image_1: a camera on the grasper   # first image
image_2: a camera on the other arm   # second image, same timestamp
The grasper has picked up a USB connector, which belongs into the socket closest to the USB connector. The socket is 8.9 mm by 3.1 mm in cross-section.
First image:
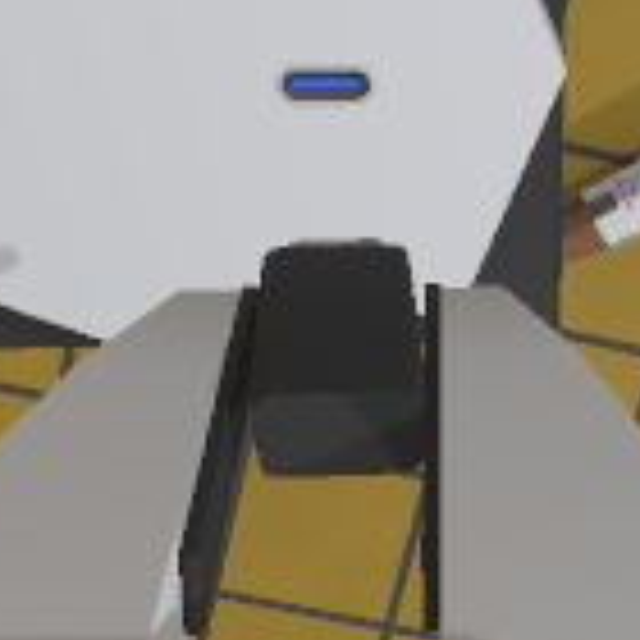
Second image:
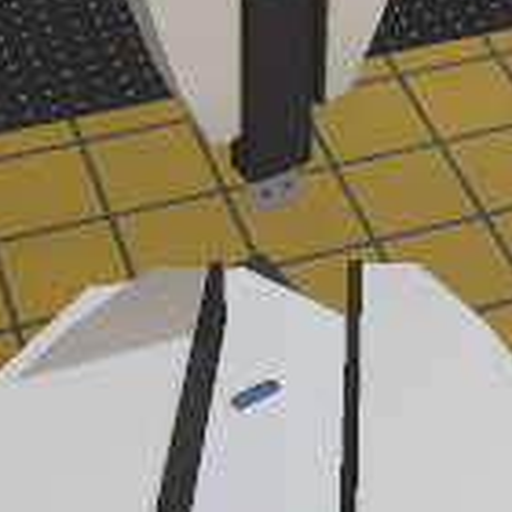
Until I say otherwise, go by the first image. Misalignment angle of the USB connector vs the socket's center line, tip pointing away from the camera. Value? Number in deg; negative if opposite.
6

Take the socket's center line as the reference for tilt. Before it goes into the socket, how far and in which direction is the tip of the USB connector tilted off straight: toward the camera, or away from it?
6° away from the camera

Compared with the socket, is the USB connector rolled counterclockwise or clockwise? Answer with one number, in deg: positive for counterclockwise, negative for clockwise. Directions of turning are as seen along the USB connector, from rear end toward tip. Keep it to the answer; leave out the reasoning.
0

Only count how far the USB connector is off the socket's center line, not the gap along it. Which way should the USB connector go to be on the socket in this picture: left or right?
left

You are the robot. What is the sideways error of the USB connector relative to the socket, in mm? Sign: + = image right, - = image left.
+3.2 mm

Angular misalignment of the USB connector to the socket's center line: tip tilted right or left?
Left

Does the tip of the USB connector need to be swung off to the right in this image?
Yes.

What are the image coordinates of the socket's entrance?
(325, 85)

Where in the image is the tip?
(336, 253)

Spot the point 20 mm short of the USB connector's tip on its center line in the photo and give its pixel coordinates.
(337, 341)

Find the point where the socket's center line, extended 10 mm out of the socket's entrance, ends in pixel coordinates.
(319, 118)

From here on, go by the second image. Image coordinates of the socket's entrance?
(255, 394)

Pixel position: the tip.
(272, 203)

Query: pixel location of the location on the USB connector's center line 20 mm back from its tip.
(270, 86)

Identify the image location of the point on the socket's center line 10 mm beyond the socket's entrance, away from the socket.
(254, 353)

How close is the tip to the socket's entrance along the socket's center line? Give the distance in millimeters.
41.1 mm

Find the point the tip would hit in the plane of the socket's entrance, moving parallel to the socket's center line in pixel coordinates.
(273, 388)

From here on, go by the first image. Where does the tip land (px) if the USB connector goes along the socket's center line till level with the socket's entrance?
(357, 90)
